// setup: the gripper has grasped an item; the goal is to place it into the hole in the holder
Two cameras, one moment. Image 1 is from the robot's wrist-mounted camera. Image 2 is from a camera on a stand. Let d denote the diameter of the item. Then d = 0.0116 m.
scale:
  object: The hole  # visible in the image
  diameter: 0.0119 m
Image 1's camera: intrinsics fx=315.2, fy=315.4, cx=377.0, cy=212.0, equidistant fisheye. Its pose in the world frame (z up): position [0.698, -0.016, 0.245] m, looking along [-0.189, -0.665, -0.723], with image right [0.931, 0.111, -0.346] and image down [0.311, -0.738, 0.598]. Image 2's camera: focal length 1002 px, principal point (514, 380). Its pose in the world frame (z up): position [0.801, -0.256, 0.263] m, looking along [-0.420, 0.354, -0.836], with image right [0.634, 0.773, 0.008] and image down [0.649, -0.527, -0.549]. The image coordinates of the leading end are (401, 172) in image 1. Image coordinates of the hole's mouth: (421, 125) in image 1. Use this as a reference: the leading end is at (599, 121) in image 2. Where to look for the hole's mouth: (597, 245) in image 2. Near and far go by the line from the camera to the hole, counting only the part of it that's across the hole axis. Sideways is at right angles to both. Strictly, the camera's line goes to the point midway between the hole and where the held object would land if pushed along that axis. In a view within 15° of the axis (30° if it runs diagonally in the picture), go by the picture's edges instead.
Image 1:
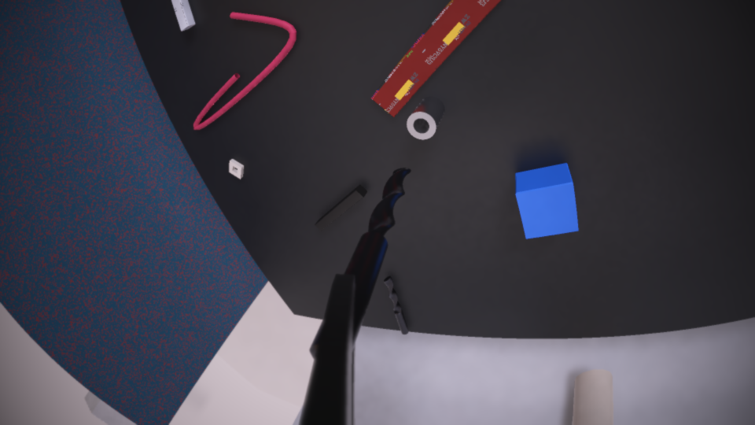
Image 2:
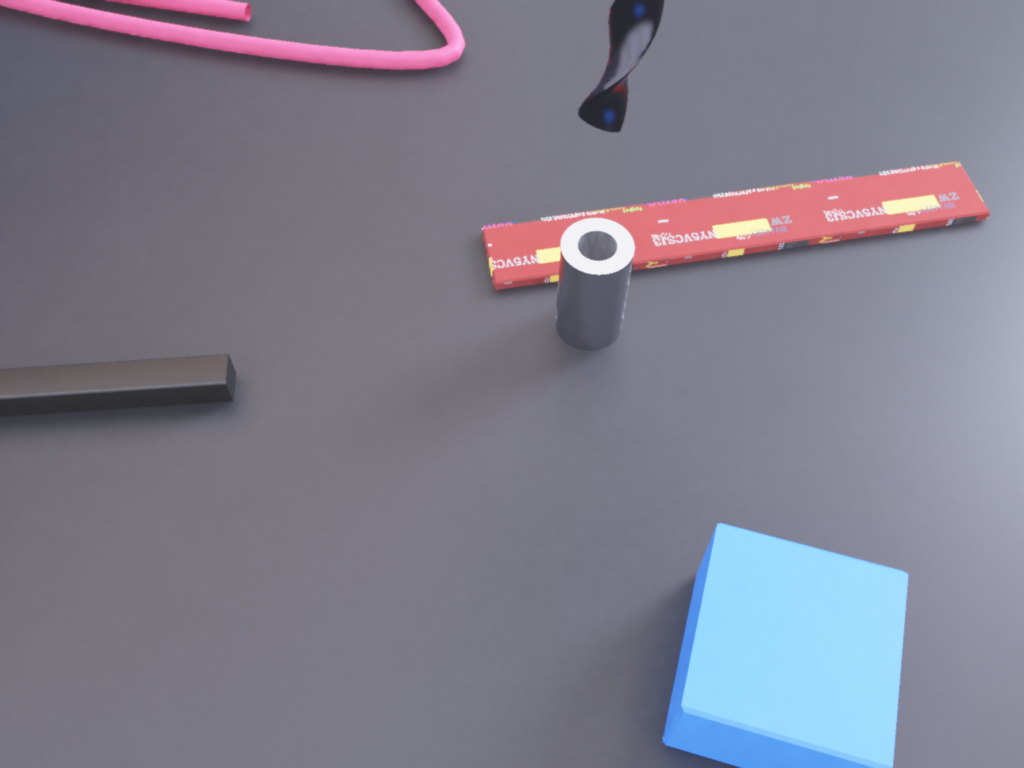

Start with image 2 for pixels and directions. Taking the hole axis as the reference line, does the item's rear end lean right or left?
right
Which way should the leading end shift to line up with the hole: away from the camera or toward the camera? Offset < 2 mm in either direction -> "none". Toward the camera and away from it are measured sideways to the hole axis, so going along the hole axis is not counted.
away
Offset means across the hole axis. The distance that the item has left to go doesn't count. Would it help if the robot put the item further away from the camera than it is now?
Yes
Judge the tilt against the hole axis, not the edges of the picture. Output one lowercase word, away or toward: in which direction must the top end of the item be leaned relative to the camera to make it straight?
toward
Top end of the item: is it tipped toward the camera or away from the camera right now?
away
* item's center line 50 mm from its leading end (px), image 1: (384, 216)
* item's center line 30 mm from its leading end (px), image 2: (633, 19)
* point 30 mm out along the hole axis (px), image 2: (606, 171)
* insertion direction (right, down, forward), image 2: [-0.01, 0.55, 0.84]
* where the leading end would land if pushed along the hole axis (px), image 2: (584, 262)
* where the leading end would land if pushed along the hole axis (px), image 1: (422, 135)
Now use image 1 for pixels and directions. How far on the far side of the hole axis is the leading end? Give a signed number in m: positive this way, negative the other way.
0.0062
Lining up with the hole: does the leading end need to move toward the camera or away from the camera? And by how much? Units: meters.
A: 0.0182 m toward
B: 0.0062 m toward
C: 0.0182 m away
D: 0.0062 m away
B
